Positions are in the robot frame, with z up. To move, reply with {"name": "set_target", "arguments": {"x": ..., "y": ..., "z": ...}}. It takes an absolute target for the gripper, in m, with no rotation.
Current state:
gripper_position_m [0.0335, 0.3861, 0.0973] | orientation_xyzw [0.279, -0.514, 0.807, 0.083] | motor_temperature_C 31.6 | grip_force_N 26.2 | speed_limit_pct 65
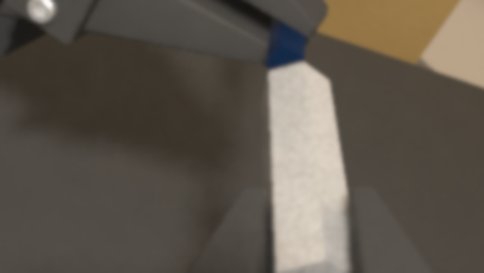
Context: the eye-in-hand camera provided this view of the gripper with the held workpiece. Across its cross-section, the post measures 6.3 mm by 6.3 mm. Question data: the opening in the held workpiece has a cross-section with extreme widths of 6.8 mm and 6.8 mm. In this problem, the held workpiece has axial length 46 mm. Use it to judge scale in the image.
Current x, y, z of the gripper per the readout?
[0.0335, 0.3861, 0.0973]

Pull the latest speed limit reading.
65%
